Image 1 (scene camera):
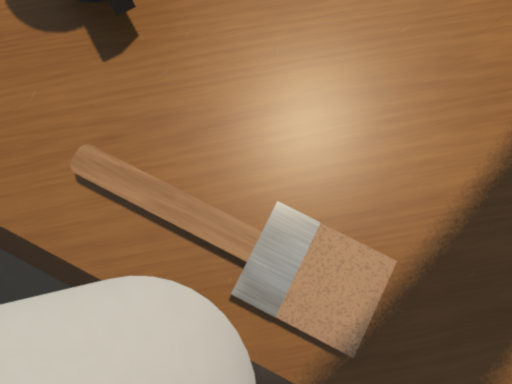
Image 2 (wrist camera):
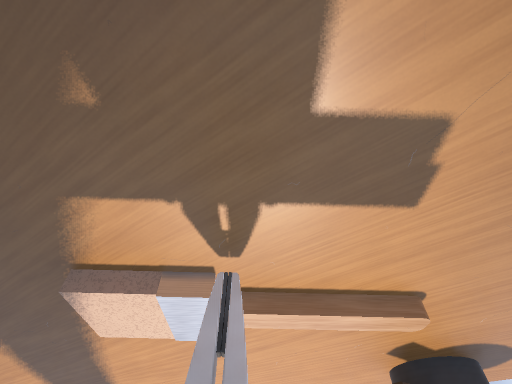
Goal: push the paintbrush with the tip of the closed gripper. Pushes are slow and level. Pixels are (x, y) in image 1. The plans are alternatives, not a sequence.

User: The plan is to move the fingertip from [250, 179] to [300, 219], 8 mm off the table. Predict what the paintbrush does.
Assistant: It slides, and turns clockwise by about 10° (seen from above).

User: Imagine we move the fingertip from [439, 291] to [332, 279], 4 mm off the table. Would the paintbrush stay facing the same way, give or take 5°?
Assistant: Yes.

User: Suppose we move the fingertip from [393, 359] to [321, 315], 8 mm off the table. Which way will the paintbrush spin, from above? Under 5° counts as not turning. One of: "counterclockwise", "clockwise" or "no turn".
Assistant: no turn
